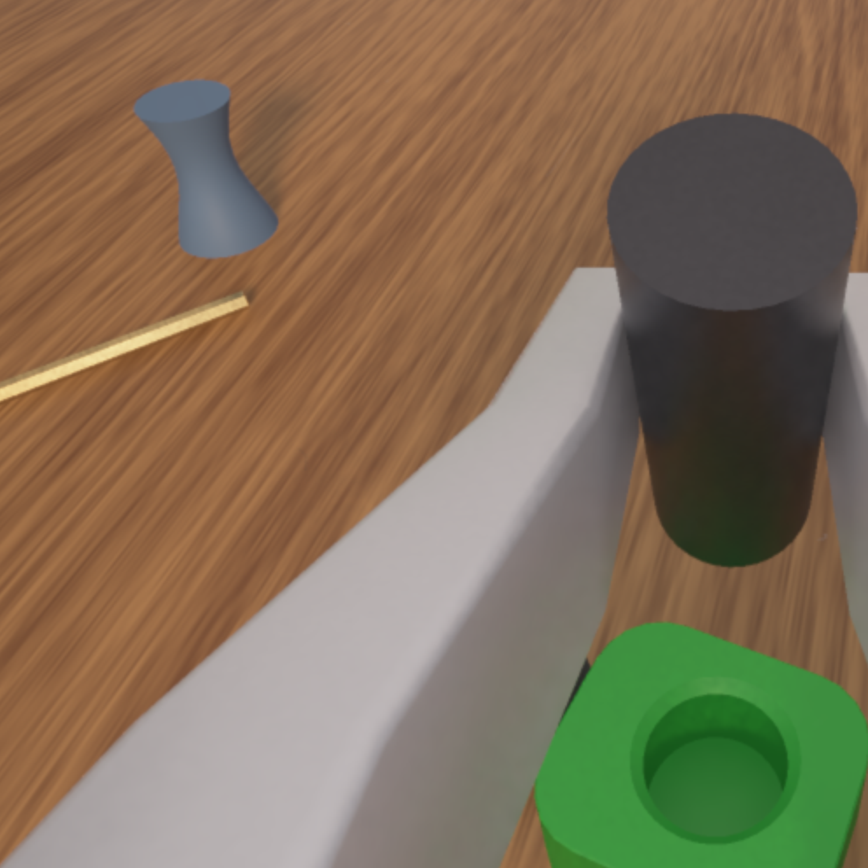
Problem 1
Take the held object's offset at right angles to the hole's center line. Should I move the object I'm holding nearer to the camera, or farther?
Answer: I should move it nearer.

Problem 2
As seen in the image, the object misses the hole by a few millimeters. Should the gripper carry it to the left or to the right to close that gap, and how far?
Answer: To the left, 1.8 mm

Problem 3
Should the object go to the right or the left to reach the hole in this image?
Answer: The left

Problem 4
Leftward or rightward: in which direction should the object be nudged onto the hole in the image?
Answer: Leftward

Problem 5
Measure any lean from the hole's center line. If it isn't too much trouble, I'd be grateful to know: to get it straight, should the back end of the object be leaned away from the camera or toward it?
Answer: Away

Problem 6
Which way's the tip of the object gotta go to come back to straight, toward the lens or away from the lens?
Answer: Toward

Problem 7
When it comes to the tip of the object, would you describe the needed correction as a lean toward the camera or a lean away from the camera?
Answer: Toward
